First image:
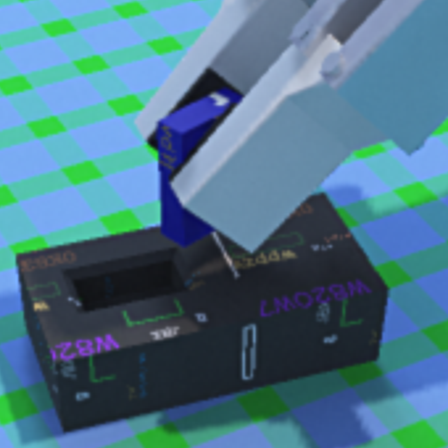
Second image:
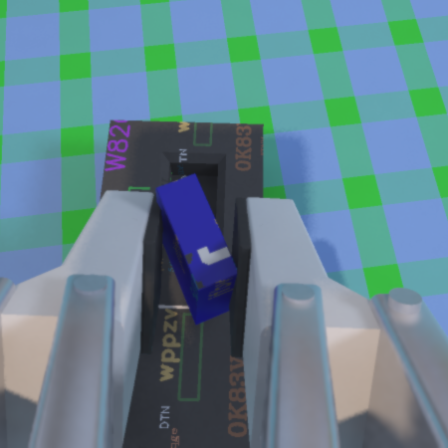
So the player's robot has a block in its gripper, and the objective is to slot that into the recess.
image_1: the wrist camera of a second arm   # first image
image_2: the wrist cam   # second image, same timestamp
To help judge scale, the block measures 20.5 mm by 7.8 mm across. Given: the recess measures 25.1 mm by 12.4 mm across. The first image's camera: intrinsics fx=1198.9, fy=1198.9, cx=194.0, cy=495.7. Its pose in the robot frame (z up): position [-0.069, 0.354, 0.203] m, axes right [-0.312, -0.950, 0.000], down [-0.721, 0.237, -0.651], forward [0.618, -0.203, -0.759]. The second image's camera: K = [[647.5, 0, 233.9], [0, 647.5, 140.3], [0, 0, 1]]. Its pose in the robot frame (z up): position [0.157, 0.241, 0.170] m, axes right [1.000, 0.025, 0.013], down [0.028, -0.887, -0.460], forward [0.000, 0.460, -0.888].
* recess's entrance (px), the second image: (190,206)
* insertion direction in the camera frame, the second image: [-0.01, 0.46, 0.89]

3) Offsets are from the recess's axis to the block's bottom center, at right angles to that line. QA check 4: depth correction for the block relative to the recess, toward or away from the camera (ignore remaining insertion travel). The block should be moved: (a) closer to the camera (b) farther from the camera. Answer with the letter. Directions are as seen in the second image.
b
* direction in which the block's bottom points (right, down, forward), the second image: [-0.07, 0.46, 0.89]
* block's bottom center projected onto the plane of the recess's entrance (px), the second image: (196,285)
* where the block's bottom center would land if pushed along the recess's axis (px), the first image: (204,257)
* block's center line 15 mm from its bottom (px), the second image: (195,253)

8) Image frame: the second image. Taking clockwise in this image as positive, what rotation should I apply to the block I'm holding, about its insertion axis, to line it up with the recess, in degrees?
+25°

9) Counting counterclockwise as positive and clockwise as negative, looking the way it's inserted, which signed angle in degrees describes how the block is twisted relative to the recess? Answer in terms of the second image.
25°
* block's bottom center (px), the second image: (194,273)
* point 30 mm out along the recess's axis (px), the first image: (123,169)

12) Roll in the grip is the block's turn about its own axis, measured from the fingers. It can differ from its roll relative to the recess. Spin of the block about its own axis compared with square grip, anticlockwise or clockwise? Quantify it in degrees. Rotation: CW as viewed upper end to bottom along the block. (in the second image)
25° anticlockwise
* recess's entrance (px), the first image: (129,279)
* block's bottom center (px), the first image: (205,223)
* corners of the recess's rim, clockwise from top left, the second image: (169,159), (218,160), (214,256), (161,255)
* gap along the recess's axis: 9.7 mm

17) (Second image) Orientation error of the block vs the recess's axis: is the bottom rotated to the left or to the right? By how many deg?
3° left

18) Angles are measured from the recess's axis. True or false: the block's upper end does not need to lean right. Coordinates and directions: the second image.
true
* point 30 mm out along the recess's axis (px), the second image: (183,151)
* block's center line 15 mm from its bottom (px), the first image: (204,166)
